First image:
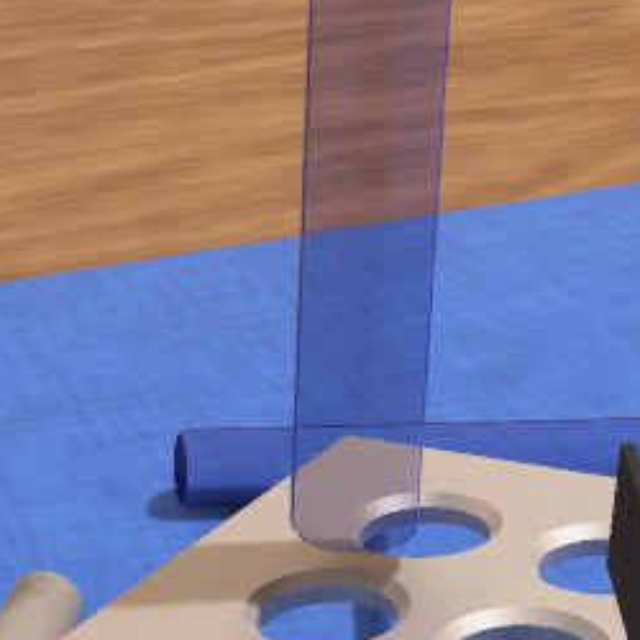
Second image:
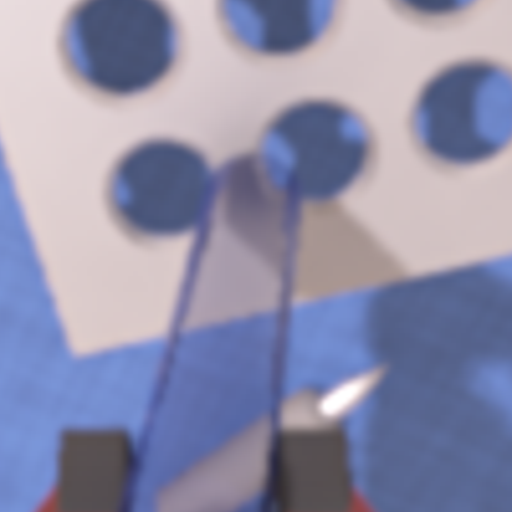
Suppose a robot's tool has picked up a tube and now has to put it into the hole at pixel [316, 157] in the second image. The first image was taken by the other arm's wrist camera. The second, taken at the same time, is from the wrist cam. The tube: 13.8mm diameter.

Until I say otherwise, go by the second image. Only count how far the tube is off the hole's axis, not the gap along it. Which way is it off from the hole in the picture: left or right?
Left
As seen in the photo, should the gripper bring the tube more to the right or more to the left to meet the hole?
It should bring it more to the right.
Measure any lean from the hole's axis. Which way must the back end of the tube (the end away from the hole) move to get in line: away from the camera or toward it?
Away from the camera
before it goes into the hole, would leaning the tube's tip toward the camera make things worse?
no
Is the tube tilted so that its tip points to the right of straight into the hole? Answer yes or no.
yes
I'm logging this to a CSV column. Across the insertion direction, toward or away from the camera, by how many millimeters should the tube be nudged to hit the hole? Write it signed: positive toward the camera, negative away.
3
